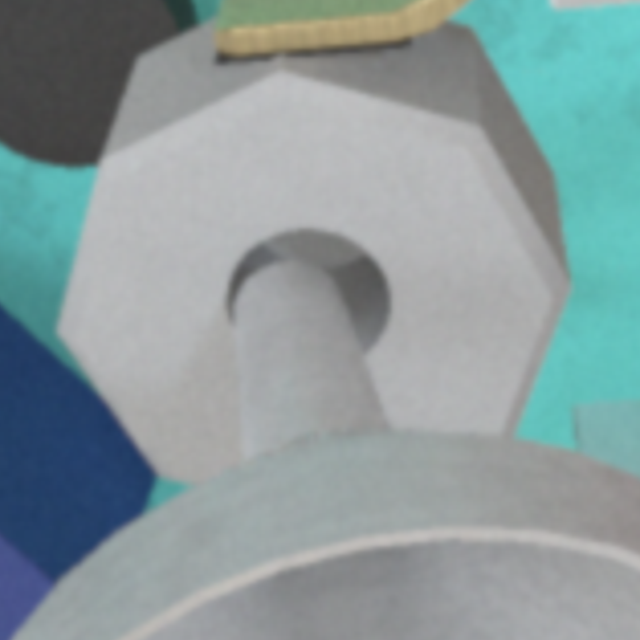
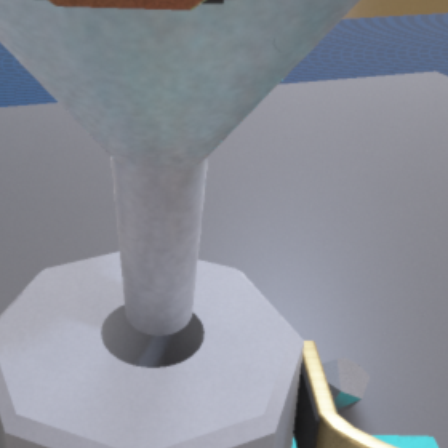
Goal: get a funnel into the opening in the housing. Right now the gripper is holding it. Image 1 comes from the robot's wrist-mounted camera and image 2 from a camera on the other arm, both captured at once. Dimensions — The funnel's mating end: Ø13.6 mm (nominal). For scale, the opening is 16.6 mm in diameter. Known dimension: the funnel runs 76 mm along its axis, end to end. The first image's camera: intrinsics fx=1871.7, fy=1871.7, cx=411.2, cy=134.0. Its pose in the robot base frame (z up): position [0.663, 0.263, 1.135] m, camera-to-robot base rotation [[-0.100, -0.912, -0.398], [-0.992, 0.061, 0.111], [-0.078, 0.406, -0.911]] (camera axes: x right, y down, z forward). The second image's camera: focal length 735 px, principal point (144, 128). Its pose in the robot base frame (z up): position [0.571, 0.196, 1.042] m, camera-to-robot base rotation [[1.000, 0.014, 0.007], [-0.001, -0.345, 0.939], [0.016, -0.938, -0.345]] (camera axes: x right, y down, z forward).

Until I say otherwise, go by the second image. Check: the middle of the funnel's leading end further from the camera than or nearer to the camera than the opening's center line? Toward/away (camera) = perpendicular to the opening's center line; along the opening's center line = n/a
Further
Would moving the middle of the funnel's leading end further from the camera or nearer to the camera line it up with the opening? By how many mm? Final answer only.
2 mm nearer
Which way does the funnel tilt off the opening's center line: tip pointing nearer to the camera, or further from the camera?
Further
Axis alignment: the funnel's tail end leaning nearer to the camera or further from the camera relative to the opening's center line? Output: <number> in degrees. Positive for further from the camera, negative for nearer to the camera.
-10
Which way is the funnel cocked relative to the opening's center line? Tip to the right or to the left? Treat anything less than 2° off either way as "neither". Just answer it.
neither
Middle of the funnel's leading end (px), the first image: (288, 309)
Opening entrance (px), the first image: (308, 302)
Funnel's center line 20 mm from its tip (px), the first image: (311, 418)
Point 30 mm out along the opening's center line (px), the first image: (290, 474)
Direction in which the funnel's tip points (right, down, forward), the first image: [-0.16, -0.40, 0.90]
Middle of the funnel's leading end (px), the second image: (158, 309)
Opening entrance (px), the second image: (152, 331)
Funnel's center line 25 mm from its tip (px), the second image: (159, 187)
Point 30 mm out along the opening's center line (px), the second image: (153, 165)
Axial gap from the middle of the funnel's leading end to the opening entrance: 3 mm
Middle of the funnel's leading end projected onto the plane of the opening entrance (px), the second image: (158, 324)
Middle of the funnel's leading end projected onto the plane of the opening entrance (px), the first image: (290, 294)
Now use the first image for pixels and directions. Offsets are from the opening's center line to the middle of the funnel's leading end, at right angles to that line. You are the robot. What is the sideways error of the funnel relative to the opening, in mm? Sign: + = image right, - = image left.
-2 mm
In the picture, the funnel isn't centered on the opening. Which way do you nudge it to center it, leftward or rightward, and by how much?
Rightward, 2 mm
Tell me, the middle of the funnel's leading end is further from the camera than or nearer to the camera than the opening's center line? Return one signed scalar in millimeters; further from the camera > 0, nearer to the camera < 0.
-1
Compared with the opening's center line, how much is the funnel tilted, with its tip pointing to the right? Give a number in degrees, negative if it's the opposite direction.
-9
